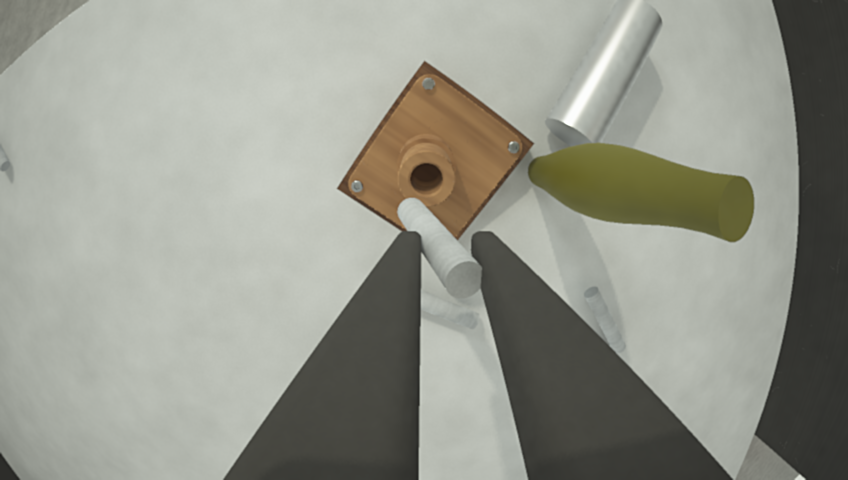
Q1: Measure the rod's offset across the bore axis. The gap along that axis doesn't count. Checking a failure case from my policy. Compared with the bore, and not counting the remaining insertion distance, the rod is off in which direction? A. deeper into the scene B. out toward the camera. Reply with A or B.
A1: A
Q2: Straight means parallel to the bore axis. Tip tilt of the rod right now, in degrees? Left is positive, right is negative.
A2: +15°
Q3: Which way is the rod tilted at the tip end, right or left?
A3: Left
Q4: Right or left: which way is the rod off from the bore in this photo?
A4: It's off to the left.
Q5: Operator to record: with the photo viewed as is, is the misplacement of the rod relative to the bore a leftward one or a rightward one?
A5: Leftward
